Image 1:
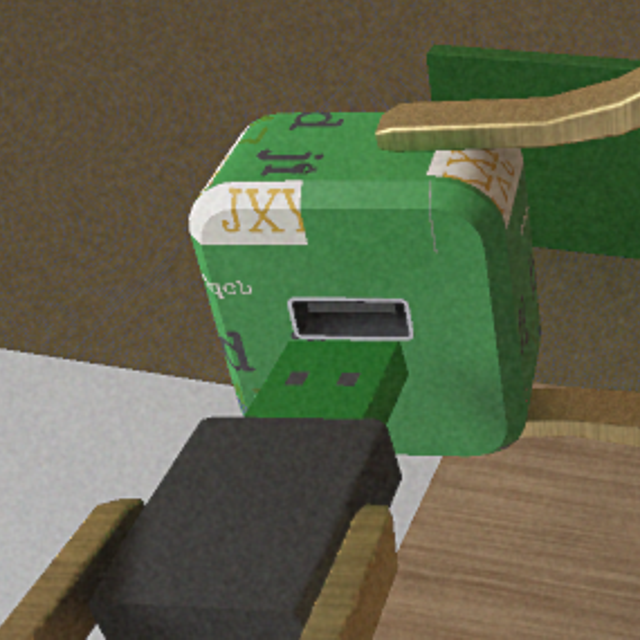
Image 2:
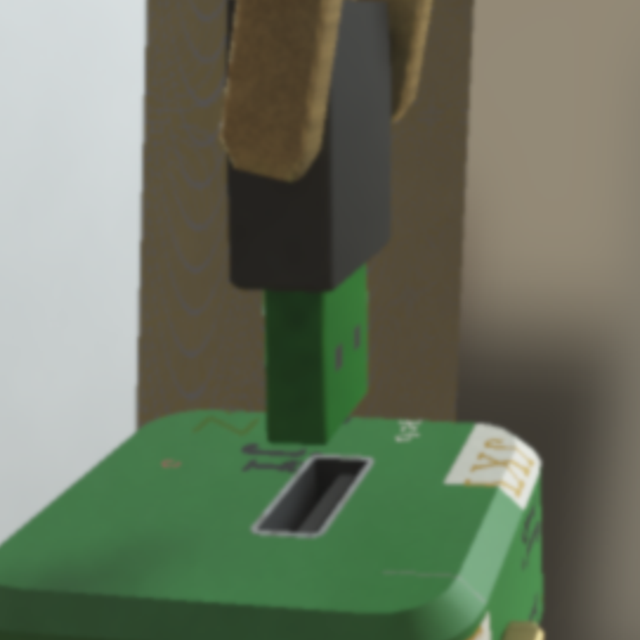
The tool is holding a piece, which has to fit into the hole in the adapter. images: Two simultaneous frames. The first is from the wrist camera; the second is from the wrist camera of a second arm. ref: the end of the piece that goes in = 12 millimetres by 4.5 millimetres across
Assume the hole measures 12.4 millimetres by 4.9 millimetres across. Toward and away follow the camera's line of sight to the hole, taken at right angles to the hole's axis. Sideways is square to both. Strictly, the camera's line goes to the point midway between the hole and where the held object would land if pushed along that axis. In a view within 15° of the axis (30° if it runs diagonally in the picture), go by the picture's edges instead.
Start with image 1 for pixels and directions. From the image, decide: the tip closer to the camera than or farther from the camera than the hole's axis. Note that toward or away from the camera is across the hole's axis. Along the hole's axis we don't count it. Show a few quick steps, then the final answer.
Image 1: tip at [349, 356], hole at [350, 318]
Image 2: tip at [320, 417], hole at [316, 493]
Let g be the gap along the axis, d the offset away from image 1's camera, and s the offset to the right in image 1
s ≈ 1.3 mm
In image 1 it looks 3.5 mm out along the axis: 0.69 g + 0.72 d - 0.01 s = 3.5
In image 2 it looks 0.7 mm across the axis (right is positive): -0.67 d - 0.75 s = 0.7
Solving: g = 7.7 mm, d = -2.5 mm
Answer: closer

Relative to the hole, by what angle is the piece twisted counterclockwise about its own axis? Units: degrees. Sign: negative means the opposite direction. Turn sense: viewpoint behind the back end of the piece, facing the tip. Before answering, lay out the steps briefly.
Across its tip, its midline runs from [294, 356] to [405, 357]
Matched to the hole, that would run from [293, 352] to [406, 361]
So it's rolled about 5° counterclockwise
Answer: 5

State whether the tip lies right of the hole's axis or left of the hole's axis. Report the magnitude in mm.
1.3 mm right

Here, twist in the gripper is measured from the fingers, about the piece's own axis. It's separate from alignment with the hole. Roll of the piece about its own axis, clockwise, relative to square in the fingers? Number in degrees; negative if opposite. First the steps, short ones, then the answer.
Across its tip, its midline runs from [294, 356] to [405, 357]
Square in the fingers, that would run from [293, 352] to [406, 360]
So it's rolled about 5° counterclockwise
Answer: -5

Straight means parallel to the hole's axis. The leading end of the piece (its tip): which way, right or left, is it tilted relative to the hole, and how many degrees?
Right, 5°

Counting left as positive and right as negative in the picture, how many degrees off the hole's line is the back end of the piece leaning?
5°
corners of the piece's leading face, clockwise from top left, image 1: [288, 339], [400, 339], [410, 374], [299, 373]
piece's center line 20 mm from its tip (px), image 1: [266, 515]
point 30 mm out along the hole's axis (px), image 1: [255, 554]
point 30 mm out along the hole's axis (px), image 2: [291, 124]
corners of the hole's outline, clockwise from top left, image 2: [315, 457], [370, 460], [317, 535], [254, 531]
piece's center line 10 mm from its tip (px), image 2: [318, 290]
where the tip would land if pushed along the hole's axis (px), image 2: [325, 508]
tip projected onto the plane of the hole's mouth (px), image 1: [368, 306]

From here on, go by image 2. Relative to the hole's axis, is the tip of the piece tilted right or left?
left

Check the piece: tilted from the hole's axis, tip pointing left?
yes
